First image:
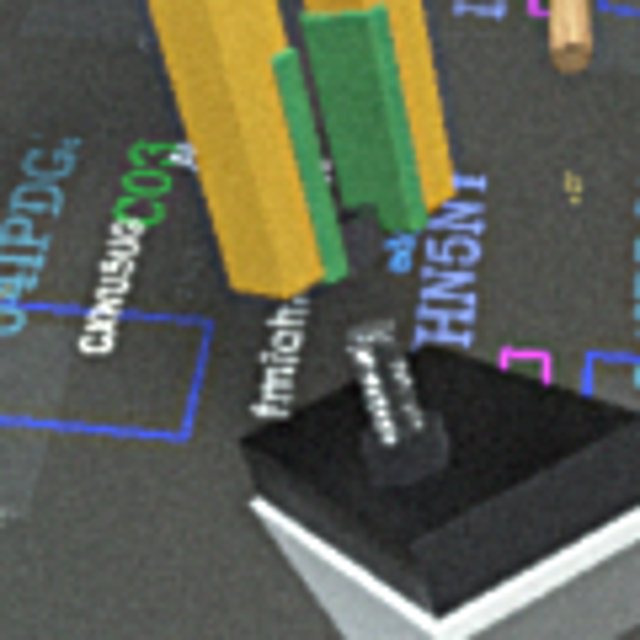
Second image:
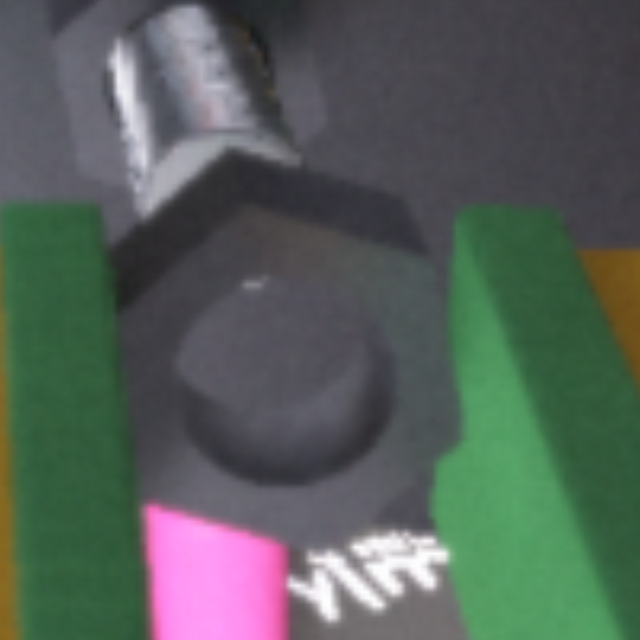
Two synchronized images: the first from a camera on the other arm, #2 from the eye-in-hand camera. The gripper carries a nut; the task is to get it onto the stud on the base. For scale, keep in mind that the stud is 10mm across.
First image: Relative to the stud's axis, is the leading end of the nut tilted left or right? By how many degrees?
0°
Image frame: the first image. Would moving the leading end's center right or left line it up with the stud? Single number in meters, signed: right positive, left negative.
-0.0002
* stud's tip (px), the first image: (368, 329)
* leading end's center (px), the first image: (348, 263)
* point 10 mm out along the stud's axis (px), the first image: (353, 282)
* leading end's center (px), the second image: (263, 312)
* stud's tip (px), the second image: (228, 211)
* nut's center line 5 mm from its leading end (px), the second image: (276, 353)
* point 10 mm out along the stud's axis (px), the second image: (249, 282)
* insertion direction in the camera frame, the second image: [0.01, -0.21, 0.98]
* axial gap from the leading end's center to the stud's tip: 0.0138 m
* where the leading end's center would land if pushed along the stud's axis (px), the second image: (233, 211)
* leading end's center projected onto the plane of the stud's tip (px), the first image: (369, 329)
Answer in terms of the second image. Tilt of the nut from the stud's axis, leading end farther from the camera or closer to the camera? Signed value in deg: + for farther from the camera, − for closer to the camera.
0
